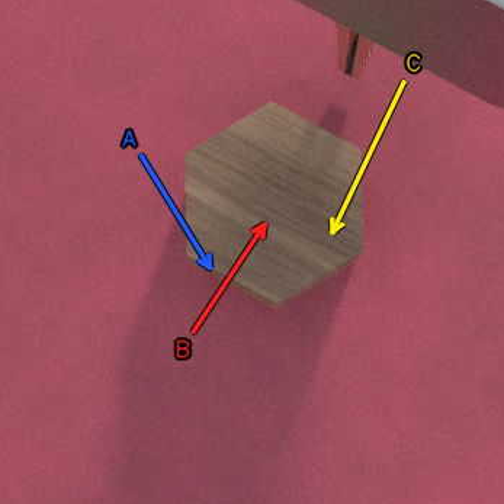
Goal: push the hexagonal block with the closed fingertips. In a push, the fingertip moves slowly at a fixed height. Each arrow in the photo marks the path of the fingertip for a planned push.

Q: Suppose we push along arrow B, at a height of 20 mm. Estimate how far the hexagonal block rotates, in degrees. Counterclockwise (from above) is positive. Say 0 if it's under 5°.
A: 0
